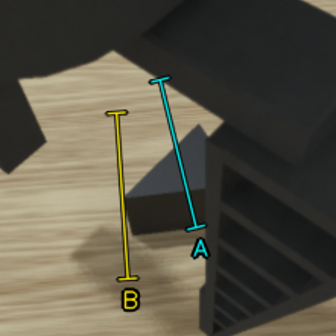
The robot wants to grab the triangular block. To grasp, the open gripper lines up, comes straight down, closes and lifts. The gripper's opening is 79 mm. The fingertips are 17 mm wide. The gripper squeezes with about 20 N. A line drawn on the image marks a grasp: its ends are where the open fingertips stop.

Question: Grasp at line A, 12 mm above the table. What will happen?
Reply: It's held firmly, and lifts cleanly.
